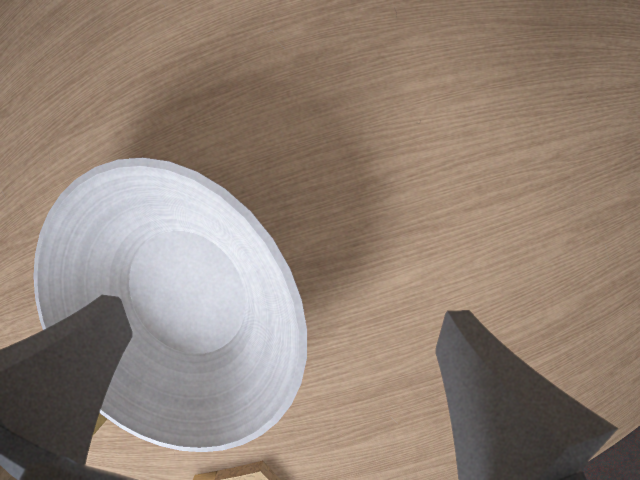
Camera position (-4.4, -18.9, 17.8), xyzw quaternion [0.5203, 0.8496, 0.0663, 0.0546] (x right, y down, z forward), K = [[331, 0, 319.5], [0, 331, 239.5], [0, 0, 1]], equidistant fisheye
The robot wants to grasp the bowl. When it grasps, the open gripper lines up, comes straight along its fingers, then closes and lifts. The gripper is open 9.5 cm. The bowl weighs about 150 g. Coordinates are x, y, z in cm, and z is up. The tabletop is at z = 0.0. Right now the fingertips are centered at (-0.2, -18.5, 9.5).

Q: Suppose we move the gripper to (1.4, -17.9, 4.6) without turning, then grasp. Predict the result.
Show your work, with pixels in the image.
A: Open fingertips: (186, 308) and (396, 317)
Their height above the table: 4.6 cm
Way in: clear.
The fingers overlap it by 1.0 cm from their tips.
Width at the pads: 1.0 cm
Once gripped, the pads press on it about 20° from head-on.
Weight: about 150 g
Center of mass: (169, 306)
That's more twist than the pads can resist.
Answer: It swings in the fingers, since they grip too far from its center of mass.
